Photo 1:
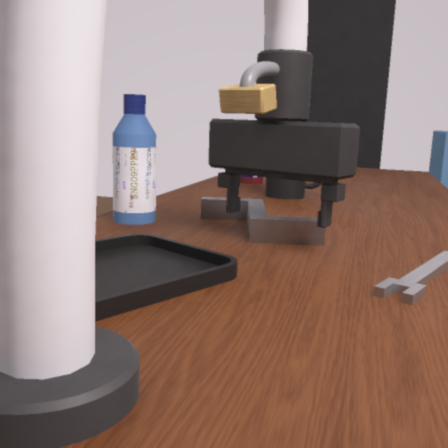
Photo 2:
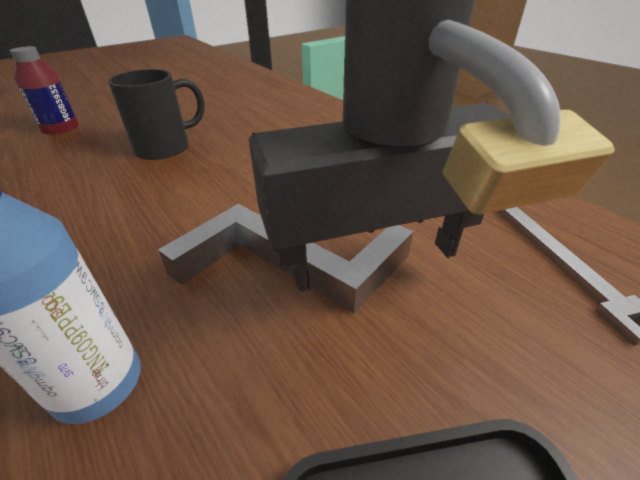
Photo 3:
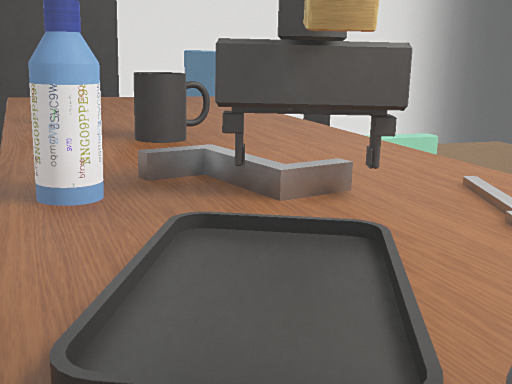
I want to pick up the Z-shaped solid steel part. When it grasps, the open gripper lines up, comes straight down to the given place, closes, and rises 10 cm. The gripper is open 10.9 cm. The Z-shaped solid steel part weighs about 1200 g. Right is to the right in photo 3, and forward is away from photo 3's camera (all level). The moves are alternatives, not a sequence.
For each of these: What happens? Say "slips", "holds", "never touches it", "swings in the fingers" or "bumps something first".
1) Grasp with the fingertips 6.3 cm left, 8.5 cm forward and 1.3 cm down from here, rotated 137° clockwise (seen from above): swings in the fingers
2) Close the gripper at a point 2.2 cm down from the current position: slips
